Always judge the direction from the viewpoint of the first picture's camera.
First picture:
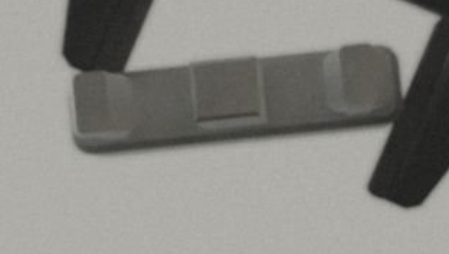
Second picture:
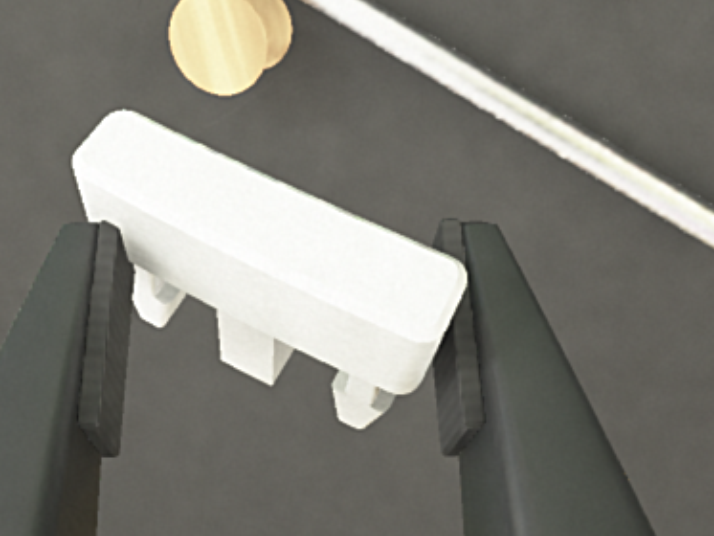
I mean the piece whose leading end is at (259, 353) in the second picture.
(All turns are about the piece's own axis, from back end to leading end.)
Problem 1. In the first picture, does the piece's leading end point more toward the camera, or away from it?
toward
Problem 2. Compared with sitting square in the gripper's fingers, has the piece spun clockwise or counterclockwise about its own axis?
counterclockwise
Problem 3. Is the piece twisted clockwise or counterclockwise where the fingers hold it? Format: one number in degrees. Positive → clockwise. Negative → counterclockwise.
-29
